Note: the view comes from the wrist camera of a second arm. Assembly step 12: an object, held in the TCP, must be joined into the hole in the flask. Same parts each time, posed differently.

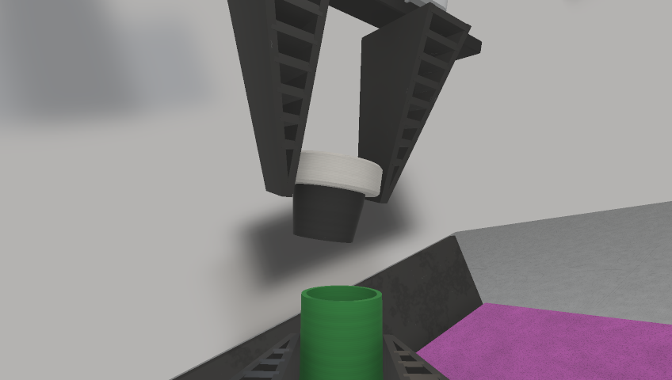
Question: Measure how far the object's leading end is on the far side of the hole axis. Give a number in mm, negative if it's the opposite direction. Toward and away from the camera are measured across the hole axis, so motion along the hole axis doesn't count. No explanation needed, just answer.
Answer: -5.5

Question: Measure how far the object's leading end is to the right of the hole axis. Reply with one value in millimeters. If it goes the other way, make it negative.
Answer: -7.4

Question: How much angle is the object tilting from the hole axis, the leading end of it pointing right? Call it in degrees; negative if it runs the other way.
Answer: -7.6
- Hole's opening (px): (341, 292)
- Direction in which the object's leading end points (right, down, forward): [-0.14, 0.99, -0.09]

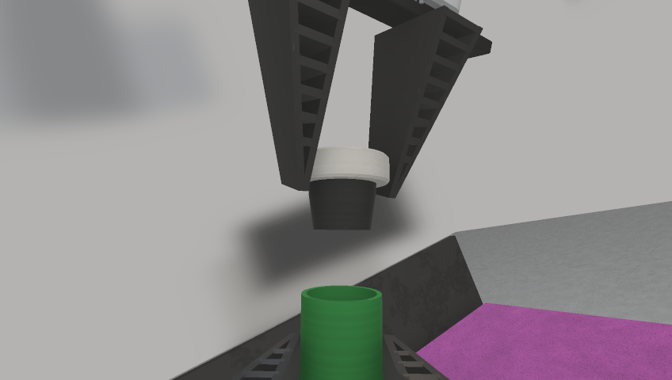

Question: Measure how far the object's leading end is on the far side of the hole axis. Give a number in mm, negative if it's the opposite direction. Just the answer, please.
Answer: 0.0

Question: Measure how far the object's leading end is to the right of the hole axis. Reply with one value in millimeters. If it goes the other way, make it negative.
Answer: 0.0

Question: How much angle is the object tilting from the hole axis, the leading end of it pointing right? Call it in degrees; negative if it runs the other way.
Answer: 0.0
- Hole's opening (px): (341, 292)
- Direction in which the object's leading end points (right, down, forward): [-0.01, 0.99, -0.13]

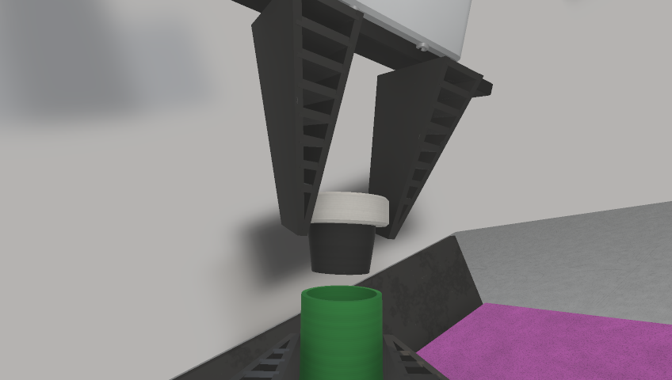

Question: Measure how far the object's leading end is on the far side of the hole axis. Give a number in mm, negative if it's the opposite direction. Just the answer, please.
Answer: 1.9

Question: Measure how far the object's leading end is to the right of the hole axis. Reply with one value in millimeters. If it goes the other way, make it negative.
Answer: -0.5

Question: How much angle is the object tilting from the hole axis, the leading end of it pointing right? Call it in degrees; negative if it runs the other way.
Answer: -1.4
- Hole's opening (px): (341, 292)
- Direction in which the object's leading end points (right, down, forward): [-0.03, 0.99, -0.16]

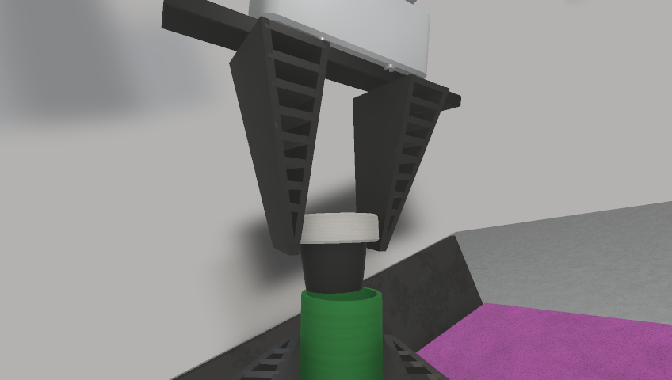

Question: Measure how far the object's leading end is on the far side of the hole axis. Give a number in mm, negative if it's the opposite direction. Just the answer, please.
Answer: 5.4

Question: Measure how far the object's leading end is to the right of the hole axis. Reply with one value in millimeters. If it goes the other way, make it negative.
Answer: -2.9

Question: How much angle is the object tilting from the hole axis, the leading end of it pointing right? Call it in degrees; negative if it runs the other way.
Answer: 2.0
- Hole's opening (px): (341, 292)
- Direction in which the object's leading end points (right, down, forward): [0.03, 0.99, -0.15]

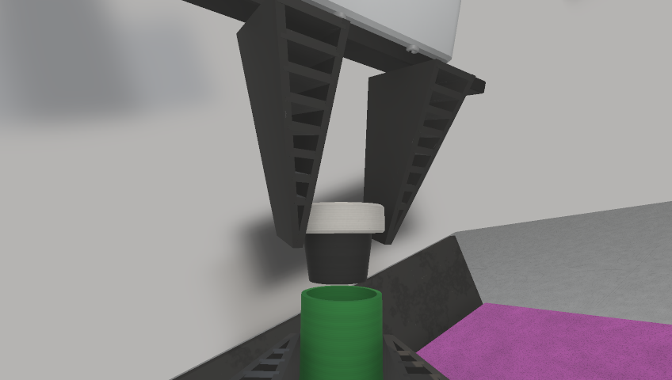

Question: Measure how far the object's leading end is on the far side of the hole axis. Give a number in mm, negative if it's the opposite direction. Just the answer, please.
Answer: 2.2

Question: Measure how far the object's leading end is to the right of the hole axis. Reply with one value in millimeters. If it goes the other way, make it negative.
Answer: -1.4

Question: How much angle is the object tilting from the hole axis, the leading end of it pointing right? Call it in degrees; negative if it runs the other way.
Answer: 0.8
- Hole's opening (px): (341, 292)
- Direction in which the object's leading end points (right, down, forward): [0.01, 0.99, -0.13]

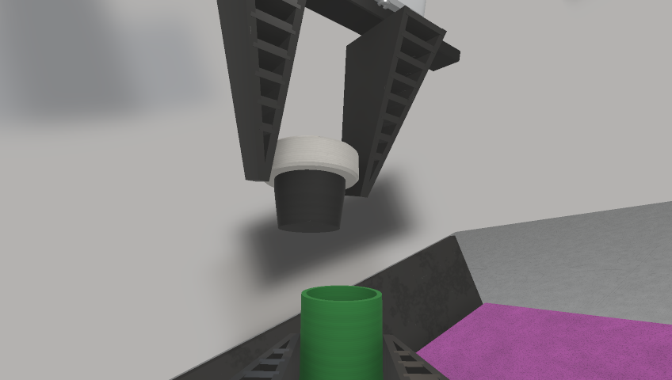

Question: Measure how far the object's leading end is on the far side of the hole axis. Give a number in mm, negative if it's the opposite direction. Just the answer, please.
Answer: -7.7

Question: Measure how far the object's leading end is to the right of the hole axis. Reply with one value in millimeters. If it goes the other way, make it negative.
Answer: -12.6

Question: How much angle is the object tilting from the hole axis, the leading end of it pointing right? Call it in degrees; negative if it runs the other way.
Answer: 0.3
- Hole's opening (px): (341, 292)
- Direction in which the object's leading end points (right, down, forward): [0.00, 0.96, -0.27]
